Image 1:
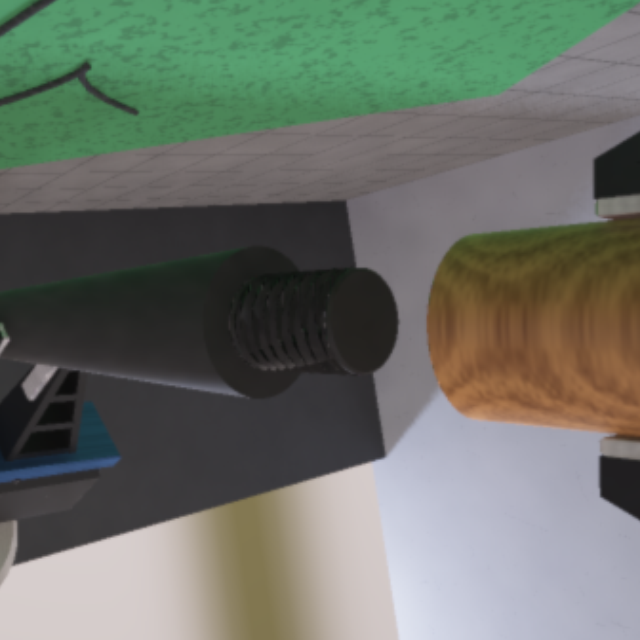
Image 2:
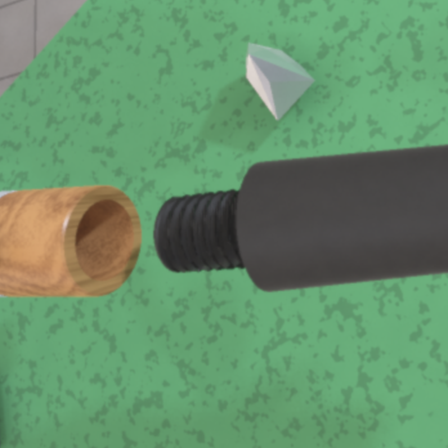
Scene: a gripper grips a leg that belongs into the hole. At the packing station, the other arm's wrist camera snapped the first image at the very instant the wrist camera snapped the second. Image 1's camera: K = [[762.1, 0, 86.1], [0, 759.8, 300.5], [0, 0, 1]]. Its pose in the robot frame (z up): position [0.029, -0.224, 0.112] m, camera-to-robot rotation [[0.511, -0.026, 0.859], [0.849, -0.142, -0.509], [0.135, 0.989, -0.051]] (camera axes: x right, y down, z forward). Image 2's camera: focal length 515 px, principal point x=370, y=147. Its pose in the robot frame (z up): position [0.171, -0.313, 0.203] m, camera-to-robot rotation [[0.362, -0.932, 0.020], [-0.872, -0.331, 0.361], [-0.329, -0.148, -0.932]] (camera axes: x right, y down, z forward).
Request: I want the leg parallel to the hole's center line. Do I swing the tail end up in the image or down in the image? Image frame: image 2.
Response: down
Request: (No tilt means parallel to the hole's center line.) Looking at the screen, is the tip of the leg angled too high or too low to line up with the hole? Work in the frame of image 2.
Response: Too low
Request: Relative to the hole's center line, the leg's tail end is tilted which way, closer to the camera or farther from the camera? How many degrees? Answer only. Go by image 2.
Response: closer, 1 degree
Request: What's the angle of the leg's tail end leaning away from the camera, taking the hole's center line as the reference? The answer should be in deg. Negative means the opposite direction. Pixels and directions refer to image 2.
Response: -1
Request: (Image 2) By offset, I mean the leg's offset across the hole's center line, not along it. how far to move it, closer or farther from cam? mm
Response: closer, 0.7 mm
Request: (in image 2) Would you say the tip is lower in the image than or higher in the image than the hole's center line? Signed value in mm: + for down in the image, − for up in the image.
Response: -0.5
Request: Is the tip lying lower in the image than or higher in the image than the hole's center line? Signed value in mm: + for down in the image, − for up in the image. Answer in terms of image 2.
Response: -0.5
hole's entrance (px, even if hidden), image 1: x=477, y=326
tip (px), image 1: x=366, y=321
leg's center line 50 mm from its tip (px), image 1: x=154, y=323
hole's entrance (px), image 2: x=106, y=239
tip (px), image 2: x=176, y=234
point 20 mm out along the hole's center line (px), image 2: x=190, y=236
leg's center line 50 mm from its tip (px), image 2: x=416, y=210
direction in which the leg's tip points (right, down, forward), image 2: [-0.96, 0.13, 0.23]
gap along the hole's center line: 16.2 mm
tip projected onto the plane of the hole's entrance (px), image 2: x=109, y=236
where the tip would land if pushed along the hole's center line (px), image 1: x=479, y=320
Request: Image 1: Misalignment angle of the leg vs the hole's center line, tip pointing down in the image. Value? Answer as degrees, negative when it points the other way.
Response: 0
